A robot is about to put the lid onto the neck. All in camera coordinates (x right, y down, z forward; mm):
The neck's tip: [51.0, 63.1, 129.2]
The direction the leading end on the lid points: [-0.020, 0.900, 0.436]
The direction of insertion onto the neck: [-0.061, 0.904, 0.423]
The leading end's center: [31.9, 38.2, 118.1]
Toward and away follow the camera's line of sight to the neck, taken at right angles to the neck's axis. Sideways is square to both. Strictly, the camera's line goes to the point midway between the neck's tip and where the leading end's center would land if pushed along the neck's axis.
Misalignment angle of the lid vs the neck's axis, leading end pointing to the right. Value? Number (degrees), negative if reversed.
2
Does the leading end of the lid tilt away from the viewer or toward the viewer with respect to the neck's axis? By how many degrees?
Away, 2°
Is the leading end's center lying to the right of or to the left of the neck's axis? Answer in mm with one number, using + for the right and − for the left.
-18.6
